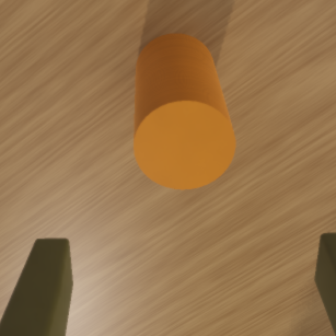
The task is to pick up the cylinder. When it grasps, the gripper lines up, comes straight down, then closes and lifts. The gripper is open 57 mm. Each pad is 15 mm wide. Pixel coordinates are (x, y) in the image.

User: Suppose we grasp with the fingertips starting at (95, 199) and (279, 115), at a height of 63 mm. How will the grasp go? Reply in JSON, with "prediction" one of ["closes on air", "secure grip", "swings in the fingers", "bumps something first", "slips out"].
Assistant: {"prediction": "closes on air"}
